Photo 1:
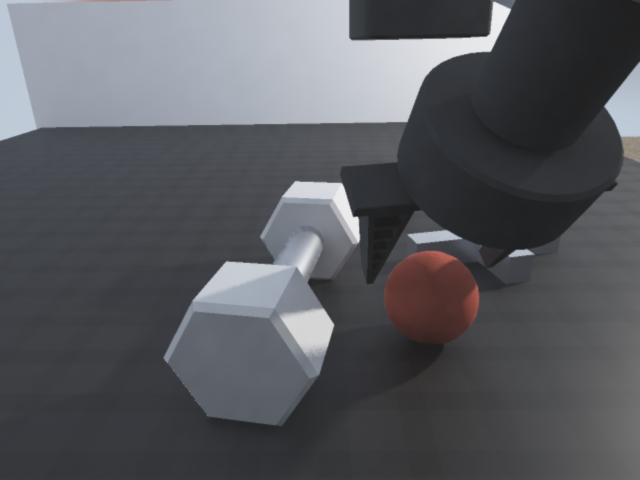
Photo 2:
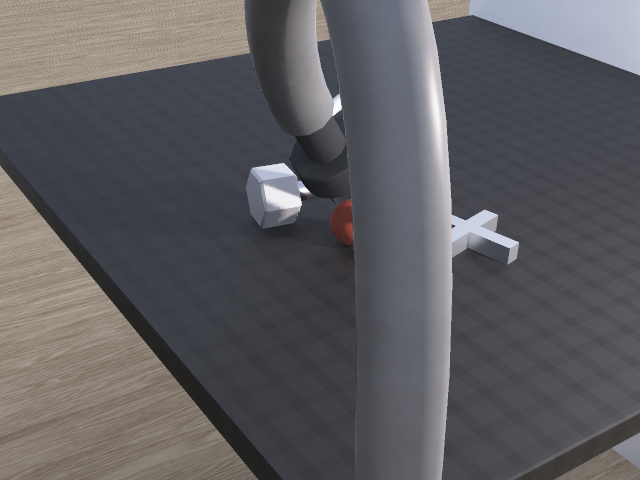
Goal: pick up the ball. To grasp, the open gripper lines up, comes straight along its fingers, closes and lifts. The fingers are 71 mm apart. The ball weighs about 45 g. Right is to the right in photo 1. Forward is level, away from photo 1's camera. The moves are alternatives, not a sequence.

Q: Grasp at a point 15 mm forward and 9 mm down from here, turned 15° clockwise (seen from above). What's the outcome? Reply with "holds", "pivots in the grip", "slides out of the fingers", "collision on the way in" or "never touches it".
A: slides out of the fingers

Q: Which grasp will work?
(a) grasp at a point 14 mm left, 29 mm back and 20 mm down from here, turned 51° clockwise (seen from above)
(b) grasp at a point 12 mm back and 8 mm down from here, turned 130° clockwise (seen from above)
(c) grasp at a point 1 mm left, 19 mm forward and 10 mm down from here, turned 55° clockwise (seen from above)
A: (b)

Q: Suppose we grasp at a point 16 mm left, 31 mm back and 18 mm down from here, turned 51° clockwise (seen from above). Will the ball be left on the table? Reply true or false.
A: true

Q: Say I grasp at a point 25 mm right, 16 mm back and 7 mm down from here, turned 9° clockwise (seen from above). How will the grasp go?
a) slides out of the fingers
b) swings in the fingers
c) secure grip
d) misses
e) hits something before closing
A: e

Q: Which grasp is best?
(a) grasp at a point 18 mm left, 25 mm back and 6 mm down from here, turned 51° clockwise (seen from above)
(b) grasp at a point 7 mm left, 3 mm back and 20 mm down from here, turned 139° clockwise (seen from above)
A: (b)

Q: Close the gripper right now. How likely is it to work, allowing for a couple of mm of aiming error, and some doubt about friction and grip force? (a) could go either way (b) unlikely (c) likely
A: a

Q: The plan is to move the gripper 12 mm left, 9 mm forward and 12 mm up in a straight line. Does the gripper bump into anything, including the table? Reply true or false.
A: false
